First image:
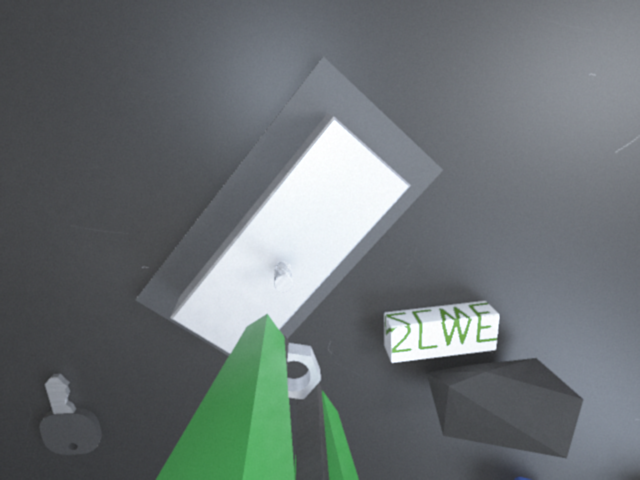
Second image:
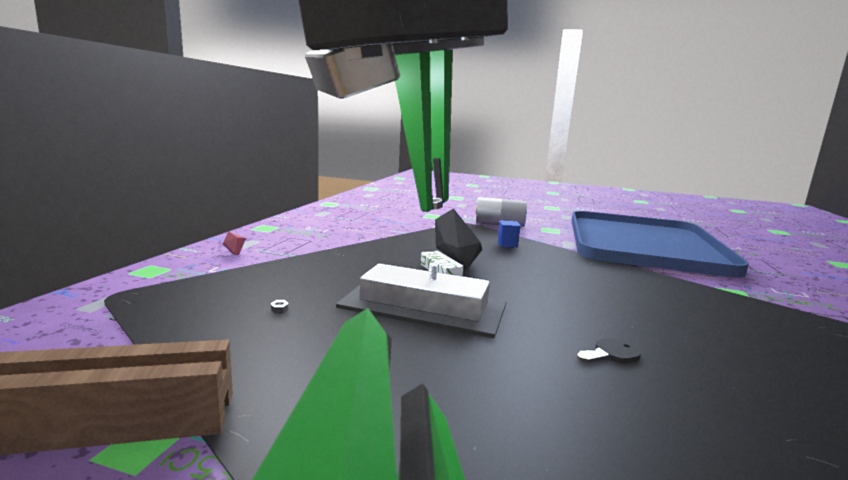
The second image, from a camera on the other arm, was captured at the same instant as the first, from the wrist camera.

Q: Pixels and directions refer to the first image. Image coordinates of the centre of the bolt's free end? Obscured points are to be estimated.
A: [283, 284]
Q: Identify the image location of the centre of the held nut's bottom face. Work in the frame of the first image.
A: [294, 364]
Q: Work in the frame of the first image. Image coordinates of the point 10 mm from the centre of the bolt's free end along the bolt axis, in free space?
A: [284, 300]
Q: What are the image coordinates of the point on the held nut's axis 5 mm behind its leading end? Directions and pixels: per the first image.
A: [293, 376]
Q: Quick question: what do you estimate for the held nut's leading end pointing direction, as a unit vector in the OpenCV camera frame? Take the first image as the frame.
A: [-0.03, -0.19, 0.98]
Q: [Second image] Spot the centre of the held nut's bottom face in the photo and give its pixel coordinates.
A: [435, 207]
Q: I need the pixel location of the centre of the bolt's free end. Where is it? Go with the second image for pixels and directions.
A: [433, 264]
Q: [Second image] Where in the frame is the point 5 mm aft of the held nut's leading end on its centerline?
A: [434, 200]
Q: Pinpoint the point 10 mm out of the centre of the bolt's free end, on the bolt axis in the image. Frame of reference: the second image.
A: [434, 250]
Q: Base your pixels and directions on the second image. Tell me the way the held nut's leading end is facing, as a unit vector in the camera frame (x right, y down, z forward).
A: [0.09, 0.92, 0.37]
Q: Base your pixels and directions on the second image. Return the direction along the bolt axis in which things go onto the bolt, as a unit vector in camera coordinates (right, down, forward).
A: [-0.05, 0.96, 0.26]
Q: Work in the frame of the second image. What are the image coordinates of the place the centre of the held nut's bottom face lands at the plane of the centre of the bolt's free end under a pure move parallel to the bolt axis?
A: [431, 263]
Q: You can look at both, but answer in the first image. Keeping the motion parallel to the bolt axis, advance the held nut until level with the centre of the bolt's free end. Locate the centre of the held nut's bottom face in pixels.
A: [289, 281]
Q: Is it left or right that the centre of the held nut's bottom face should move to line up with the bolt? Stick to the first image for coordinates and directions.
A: left
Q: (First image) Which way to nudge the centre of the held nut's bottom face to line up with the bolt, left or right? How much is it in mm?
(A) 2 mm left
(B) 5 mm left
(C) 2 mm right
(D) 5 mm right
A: A
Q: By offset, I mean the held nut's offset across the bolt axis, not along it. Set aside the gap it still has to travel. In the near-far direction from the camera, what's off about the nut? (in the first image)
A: It's too near the camera.
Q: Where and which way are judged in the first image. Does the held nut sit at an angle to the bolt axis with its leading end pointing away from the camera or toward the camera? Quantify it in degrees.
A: away, 11 degrees
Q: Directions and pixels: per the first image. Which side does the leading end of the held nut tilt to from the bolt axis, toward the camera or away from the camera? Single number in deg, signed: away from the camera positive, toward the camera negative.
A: +11
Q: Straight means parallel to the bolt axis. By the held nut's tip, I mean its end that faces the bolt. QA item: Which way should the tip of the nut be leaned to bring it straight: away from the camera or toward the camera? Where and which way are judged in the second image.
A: The tip should be leaned 7° toward the camera.
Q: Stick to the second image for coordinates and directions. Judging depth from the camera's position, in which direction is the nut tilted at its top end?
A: Toward the camera's position
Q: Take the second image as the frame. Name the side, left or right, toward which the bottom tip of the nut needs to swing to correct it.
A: left
